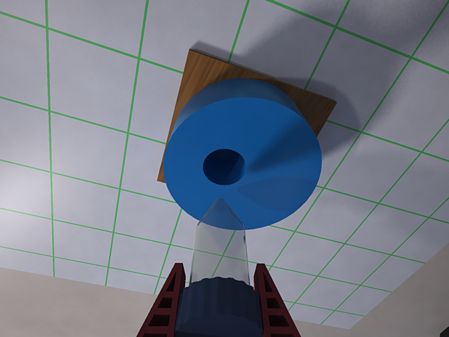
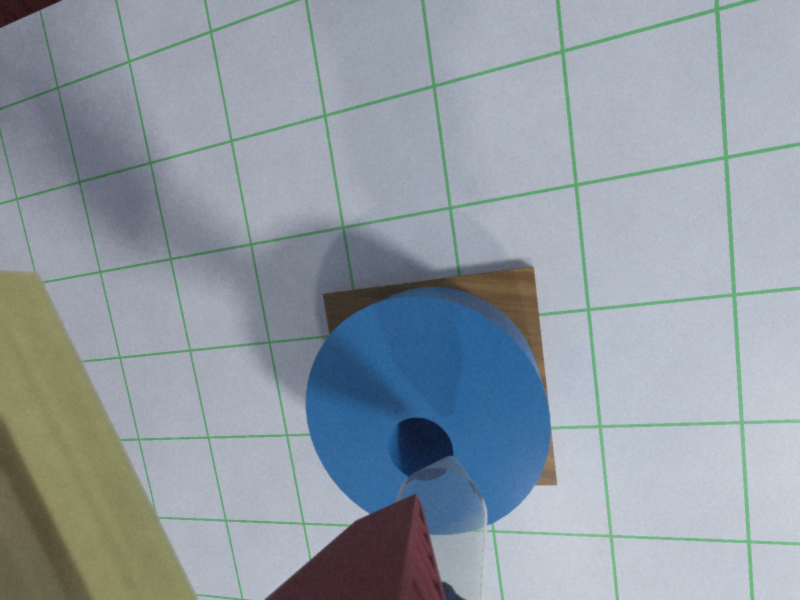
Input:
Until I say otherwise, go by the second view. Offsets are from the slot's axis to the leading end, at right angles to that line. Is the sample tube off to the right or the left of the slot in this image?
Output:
The right
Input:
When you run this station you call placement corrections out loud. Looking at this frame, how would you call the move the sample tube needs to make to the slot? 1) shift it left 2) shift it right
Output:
1
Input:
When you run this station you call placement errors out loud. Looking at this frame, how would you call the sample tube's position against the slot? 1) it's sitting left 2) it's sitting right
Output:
2
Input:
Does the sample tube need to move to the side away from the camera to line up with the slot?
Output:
Yes
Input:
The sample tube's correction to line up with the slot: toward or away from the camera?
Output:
Away
